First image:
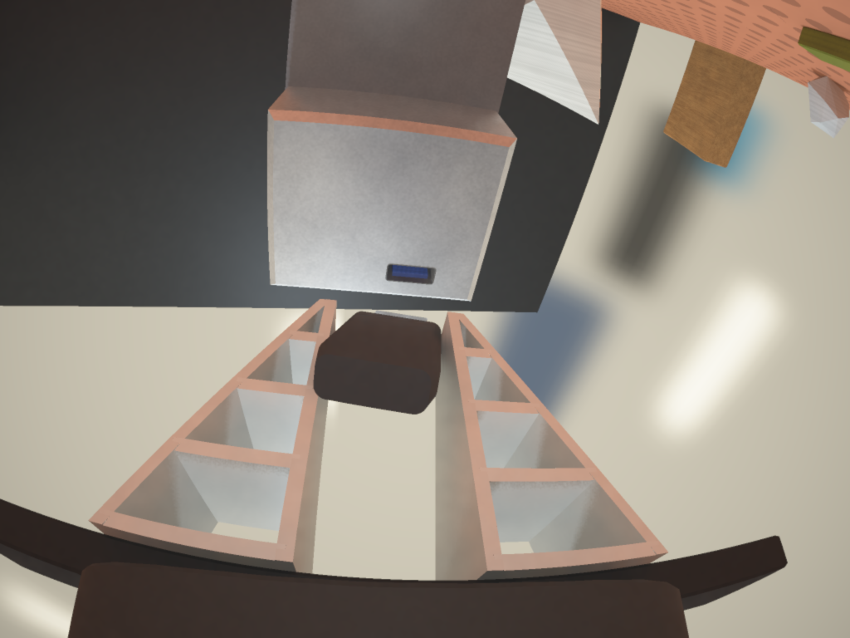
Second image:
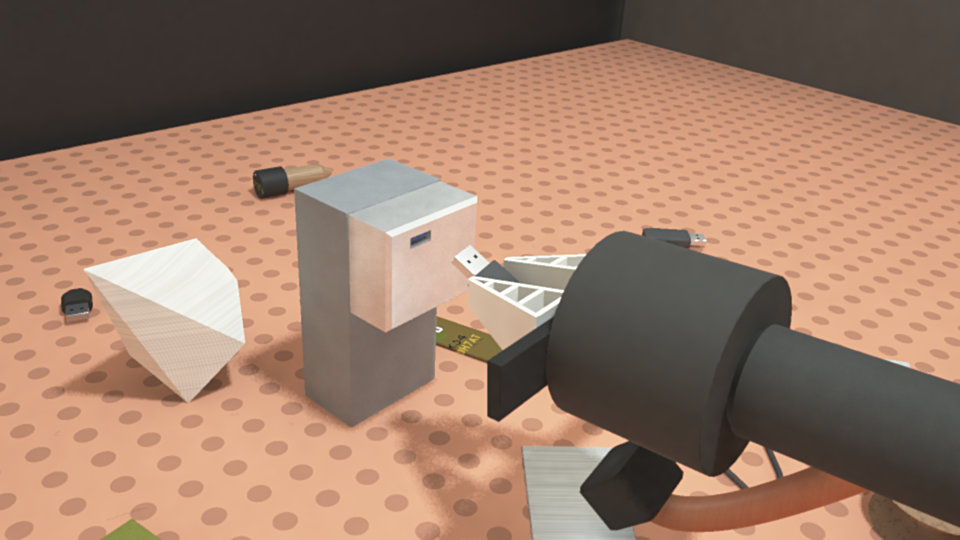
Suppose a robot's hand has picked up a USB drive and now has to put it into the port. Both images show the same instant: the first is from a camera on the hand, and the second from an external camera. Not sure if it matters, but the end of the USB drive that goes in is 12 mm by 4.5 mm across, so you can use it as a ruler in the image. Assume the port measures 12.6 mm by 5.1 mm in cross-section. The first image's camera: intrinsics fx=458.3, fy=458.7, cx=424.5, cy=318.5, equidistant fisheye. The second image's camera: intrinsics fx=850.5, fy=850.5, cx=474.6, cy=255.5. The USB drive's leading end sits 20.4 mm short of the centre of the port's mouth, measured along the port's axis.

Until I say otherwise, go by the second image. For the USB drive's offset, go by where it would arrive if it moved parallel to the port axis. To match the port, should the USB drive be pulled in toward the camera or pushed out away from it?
Pulled in

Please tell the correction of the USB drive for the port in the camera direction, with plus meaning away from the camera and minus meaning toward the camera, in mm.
-3.1 mm
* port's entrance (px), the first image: x=410, y=274
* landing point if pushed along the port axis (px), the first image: x=398, y=271
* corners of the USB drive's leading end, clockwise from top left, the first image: x=376, y=309, x=427, y=317, x=424, y=336, x=373, y=328
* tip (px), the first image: x=400, y=323
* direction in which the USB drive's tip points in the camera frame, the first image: [0.04, -0.18, 0.98]

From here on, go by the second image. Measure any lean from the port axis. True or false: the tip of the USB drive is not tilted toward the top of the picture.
False

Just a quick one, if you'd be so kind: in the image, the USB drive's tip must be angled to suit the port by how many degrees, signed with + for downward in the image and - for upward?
+18°
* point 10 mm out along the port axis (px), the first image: x=412, y=297
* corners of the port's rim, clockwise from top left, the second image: x=410, y=238, x=430, y=229, x=430, y=240, x=410, y=248
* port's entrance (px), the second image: x=420, y=239
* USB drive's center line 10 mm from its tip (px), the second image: x=477, y=269
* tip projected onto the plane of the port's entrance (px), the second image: x=426, y=237

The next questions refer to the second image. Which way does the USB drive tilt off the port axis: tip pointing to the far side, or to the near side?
near side

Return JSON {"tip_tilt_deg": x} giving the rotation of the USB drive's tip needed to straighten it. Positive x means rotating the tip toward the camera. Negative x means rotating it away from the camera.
{"tip_tilt_deg": -27}
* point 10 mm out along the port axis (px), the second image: x=437, y=246
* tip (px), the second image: x=460, y=253

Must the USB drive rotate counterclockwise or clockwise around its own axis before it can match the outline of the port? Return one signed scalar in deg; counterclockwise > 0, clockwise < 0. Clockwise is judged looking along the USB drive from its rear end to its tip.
0

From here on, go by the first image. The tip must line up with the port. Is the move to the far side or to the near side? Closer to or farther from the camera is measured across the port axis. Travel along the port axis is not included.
far side

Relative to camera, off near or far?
Near
